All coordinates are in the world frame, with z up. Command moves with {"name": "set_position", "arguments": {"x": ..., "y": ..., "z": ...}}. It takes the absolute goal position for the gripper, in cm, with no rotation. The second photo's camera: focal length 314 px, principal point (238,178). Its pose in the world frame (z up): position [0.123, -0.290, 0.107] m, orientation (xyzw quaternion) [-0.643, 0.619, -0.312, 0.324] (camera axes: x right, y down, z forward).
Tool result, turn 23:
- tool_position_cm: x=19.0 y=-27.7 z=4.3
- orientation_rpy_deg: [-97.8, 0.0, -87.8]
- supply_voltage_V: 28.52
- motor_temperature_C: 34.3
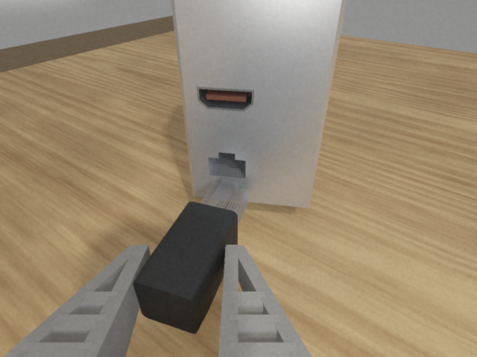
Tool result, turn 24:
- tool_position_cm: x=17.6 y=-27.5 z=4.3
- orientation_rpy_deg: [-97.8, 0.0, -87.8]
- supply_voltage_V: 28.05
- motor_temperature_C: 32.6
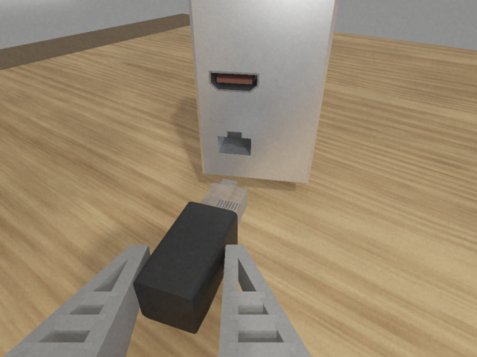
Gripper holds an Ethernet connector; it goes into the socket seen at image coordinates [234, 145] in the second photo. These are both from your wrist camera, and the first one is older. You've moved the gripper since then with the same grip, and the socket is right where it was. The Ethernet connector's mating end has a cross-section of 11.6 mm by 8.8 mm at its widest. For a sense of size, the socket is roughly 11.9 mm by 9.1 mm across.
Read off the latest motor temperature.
32.6 C

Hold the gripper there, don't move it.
{"name": "set_position", "arguments": {"x": 17.6, "y": -27.5, "z": 4.3}}
